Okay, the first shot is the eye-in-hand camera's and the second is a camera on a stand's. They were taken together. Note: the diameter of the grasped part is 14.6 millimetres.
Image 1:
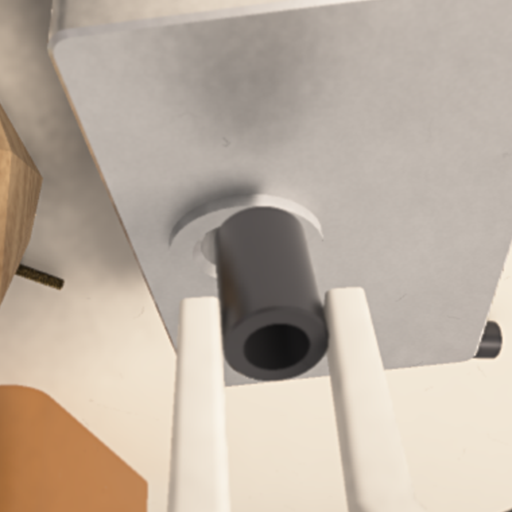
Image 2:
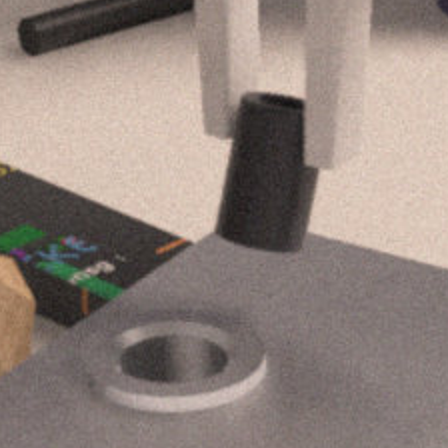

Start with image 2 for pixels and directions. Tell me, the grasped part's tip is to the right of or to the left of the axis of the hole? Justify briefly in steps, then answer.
Leading end at [259, 239], hole at [173, 351]
Gap along the axis ≈ 12.1 mm
Pushed straight in, it lands at [260, 306]
Its miss has a component of 87.6 px to the right
Scale that way ≈ 6.3 px/mm
Offset = 87.6 / 6.3 = 13.9 mm
Answer: Right
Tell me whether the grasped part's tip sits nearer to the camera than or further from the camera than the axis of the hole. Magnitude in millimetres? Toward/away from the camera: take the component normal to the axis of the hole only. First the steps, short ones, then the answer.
Image 2: leading end at [259, 239], hole at [173, 351]
Image 1: leading end at [260, 243], hole at [246, 253]
Let g be the gap along the axis, d the offset away from image 2's camera, and s the offset to the right in image 2
s ≈ 13.9 mm
In image 2 it looks 17.5 mm out along the axis: 0.88 g + 0.48 d - 0.01 s = 17.5
In image 1 it looks -1.3 mm out along the axis: 0.83 g - 0.45 d - 0.34 s = -1.3
Solving: g = 12.1 mm, d = 14.6 mm
Answer: Further, 14.6 mm
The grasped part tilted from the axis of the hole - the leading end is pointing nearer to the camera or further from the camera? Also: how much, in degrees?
Nearer, 12°
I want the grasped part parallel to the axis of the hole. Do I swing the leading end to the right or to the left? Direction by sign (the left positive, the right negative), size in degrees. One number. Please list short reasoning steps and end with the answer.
Leading end at [259, 239]
20 mm back along its center line: [283, 118]
If it were straight, that would be at [258, 124]
The difference has a component of 25.8 px to the right
At about 6.37 px/mm, that's 25.8 / 6.37 = 4.1 mm
Its tail end leans asin(4.1 / 20) = 12° that way, so its leading end points to the left
Answer: -12
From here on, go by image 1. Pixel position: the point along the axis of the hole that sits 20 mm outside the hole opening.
[254, 348]
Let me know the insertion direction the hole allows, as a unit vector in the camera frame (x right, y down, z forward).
[-0.07, -0.84, 0.54]
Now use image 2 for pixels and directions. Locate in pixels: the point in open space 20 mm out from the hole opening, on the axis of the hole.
[170, 236]
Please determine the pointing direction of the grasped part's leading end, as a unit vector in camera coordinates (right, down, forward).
[-0.18, 0.96, 0.20]
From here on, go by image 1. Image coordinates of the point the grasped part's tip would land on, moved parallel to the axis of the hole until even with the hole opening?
[254, 184]
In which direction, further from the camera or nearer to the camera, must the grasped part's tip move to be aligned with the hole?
Further
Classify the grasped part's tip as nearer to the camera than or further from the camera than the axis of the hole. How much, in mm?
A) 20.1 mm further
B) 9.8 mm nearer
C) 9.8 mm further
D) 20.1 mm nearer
D
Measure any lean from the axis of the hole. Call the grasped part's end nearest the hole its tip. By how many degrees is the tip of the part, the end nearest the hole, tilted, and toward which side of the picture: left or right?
2° to the left
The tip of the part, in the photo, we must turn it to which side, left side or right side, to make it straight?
right
